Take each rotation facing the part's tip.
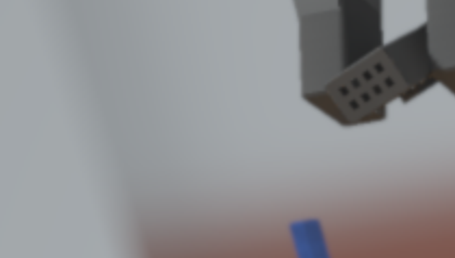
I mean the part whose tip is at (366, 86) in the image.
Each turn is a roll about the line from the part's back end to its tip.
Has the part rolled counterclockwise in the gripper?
yes
